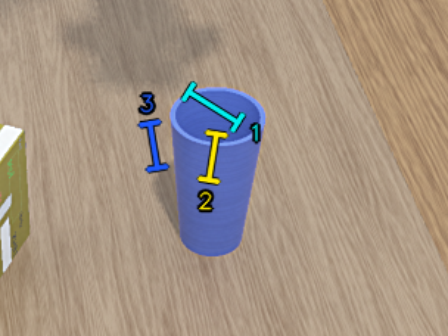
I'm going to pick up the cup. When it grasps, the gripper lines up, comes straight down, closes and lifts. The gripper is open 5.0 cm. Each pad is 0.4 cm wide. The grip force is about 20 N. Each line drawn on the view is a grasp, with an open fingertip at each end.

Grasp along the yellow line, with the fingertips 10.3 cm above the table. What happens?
It's held firmly, and lifts cleanly.
